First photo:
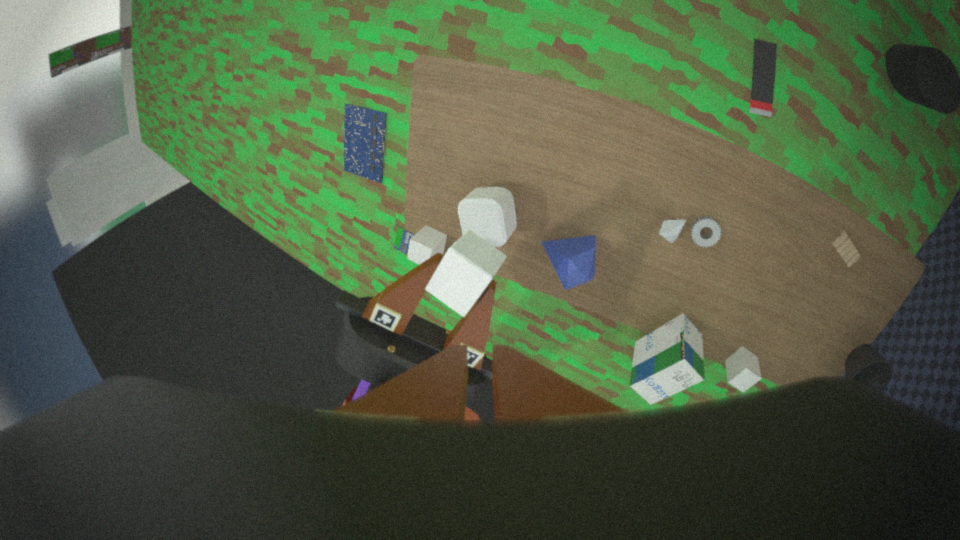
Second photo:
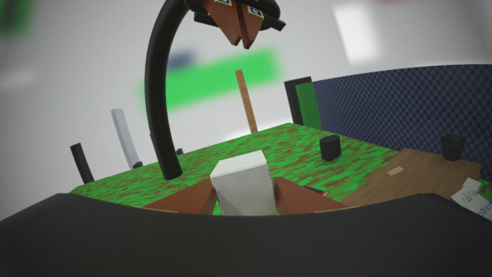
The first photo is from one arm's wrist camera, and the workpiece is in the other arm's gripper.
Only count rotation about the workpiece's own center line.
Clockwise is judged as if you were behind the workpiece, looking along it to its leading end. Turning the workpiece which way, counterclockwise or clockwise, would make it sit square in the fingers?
clockwise

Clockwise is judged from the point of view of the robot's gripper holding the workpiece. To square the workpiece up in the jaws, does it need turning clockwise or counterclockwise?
clockwise

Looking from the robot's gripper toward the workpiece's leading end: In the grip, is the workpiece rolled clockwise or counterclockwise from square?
counterclockwise
